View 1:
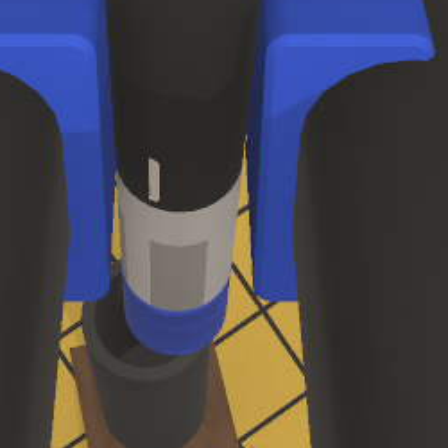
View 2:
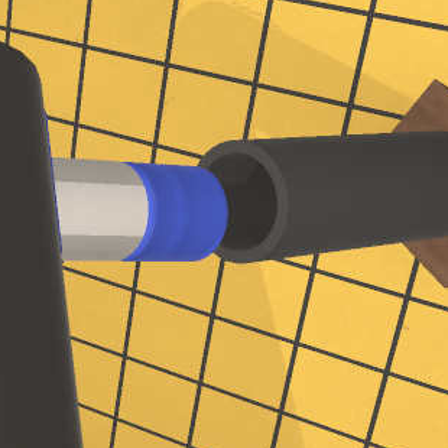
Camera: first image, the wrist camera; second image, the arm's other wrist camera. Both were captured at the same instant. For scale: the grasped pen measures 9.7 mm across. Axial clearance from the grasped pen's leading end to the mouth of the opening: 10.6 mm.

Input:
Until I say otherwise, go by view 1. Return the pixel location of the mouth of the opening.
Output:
(146, 315)
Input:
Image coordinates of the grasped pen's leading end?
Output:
(175, 310)
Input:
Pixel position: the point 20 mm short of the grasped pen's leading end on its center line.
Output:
(177, 215)
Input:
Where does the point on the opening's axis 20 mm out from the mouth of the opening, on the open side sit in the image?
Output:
(140, 250)
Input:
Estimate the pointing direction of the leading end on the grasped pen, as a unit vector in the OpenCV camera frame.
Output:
[-0.01, 0.56, 0.83]
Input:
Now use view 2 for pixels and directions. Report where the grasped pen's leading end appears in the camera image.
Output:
(198, 214)
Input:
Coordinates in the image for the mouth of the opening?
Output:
(236, 201)
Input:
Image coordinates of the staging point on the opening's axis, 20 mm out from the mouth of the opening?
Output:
(102, 213)
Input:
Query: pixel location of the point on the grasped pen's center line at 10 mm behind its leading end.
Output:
(124, 211)
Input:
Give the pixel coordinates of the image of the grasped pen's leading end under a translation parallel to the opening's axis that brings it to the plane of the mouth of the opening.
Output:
(266, 207)
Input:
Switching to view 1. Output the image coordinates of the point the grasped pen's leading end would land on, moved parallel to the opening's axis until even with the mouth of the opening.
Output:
(175, 340)
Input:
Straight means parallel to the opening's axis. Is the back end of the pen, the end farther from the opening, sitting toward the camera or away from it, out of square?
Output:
Away from it
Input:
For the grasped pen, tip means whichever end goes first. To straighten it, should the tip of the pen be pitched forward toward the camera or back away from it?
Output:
The tip should be pitched back away from the camera.
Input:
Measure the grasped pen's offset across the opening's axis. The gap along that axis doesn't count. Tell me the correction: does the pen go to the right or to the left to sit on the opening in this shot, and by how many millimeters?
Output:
To the left, 2.9 millimeters
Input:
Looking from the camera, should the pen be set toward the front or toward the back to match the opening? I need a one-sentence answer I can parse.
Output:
It should be set toward the back.
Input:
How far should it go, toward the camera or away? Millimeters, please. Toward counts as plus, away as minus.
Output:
-2.9 mm
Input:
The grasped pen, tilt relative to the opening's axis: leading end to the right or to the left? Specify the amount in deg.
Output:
1° left
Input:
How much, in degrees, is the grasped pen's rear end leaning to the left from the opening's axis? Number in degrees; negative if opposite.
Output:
-1
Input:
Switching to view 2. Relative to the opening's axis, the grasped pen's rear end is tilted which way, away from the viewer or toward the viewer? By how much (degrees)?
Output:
2° away
